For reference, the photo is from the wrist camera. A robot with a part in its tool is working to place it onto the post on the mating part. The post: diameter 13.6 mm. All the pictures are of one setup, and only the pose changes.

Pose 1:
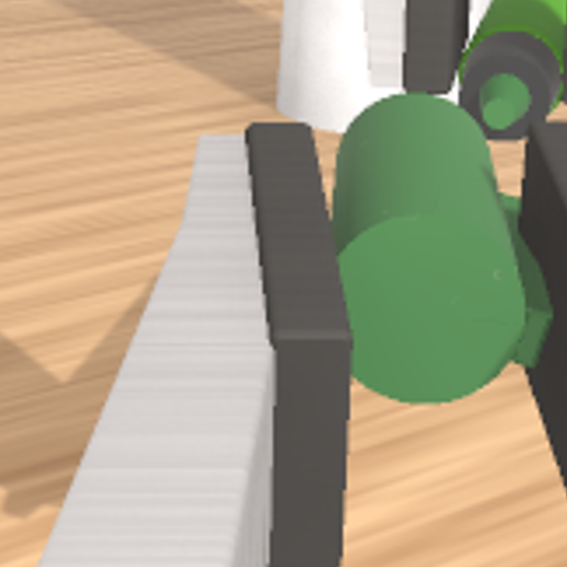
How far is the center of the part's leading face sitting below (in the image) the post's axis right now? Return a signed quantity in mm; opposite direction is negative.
-0.2
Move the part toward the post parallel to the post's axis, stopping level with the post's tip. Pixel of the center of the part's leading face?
(442, 108)
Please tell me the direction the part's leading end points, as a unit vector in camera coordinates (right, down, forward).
[0.14, -0.22, 0.96]

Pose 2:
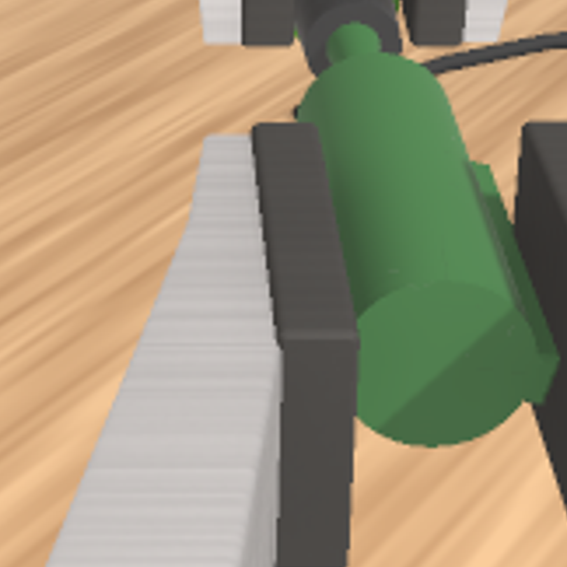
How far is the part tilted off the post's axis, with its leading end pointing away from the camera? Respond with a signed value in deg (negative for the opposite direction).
0
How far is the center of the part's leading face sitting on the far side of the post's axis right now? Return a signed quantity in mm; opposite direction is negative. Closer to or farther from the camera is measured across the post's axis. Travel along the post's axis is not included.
0.0
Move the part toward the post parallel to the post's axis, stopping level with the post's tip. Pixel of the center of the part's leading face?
(361, 78)
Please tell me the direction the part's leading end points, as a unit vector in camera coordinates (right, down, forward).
[0.01, -0.43, 0.90]

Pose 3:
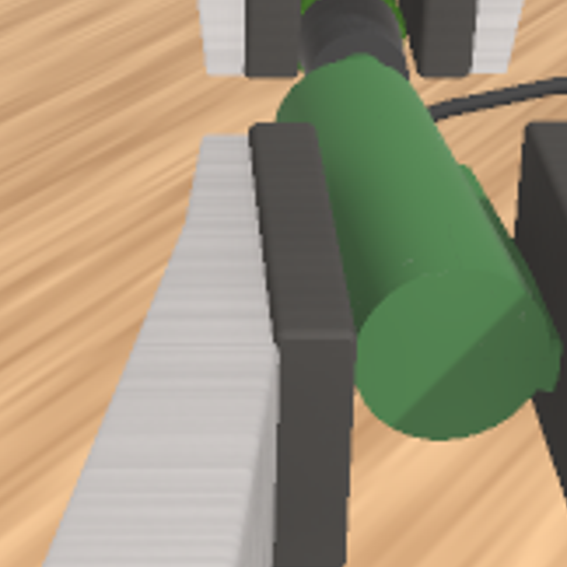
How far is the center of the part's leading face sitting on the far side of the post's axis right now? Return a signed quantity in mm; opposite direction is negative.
-1.0
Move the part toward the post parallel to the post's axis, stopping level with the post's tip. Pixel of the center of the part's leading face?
(343, 108)
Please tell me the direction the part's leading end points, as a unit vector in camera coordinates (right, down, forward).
[-0.07, -0.39, 0.92]

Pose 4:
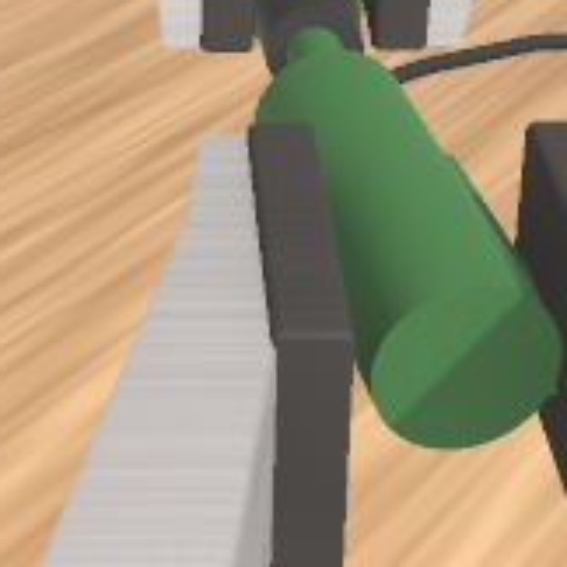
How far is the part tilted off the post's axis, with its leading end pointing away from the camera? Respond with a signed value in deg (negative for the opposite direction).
-4
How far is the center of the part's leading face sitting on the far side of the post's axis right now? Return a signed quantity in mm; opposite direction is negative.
0.4
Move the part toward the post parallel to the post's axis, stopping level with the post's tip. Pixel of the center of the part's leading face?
(321, 86)
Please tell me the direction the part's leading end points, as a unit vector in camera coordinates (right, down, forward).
[-0.14, -0.45, 0.88]

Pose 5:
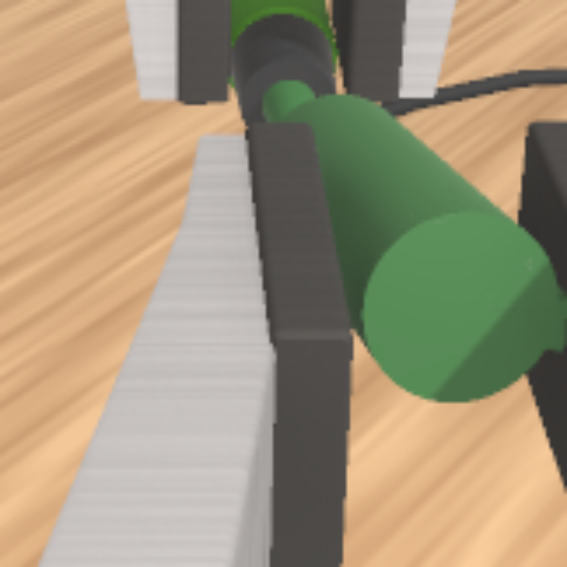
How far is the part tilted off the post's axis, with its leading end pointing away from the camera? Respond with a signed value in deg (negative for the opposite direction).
10
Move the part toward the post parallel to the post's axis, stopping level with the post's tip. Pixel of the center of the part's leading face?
(327, 133)
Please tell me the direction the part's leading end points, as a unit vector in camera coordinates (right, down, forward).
[-0.11, -0.21, 0.97]

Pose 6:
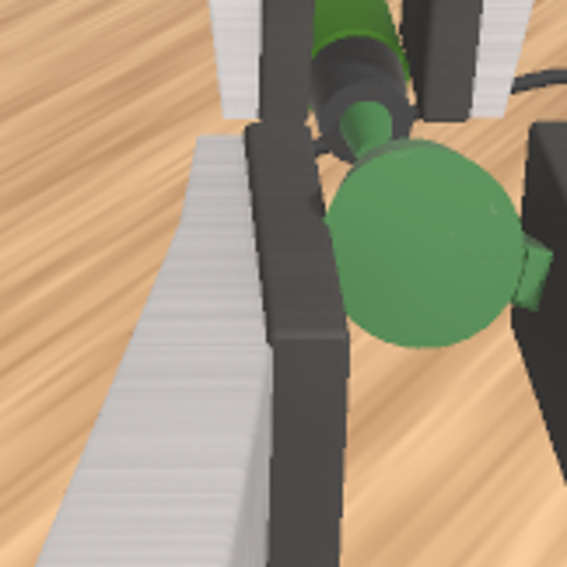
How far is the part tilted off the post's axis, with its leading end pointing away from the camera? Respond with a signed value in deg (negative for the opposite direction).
27
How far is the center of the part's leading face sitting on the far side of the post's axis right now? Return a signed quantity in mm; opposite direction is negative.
-2.0
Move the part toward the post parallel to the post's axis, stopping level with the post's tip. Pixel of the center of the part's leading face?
(390, 137)
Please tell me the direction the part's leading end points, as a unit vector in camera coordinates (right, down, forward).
[0.15, 0.00, 0.99]
